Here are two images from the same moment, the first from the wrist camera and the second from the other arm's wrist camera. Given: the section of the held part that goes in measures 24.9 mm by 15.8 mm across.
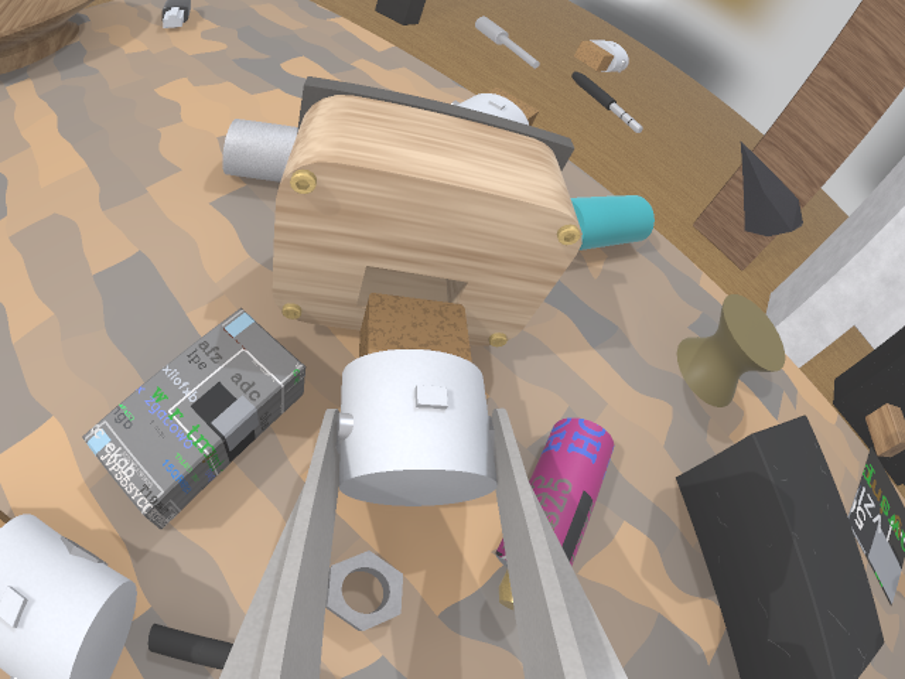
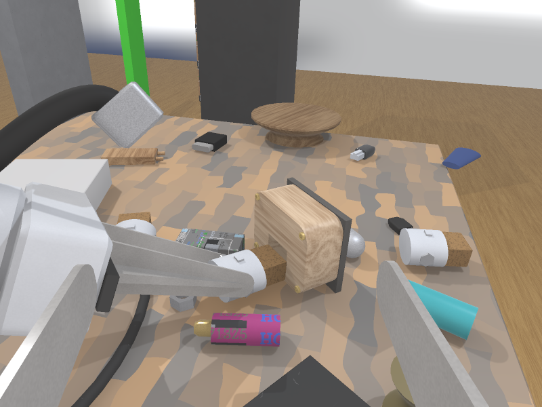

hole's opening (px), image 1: (410, 294)
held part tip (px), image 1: (410, 316)
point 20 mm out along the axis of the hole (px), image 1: (410, 362)
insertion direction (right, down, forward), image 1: [-0.05, -0.83, 0.56]
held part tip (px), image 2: (276, 261)
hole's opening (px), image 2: (277, 251)
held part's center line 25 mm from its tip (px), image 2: (247, 271)
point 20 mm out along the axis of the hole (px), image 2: (252, 259)
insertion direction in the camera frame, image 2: [0.86, -0.22, 0.46]
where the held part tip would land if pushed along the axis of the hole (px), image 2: (278, 261)
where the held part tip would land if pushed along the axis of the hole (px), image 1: (410, 313)
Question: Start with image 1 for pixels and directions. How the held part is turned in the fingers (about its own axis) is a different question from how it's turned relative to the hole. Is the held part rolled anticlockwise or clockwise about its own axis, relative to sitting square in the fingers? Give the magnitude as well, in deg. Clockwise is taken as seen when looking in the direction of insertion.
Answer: clockwise, 14 deg
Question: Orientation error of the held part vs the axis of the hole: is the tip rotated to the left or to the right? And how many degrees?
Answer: left, 2 deg
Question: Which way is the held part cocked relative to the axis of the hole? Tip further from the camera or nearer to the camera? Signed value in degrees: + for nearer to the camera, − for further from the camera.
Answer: -1
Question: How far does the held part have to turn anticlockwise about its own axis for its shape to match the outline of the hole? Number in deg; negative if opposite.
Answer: 0
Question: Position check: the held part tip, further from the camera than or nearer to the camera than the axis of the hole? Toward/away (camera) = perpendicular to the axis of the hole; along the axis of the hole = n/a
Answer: further
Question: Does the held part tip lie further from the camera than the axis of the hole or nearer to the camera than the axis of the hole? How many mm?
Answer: further, 7.8 mm
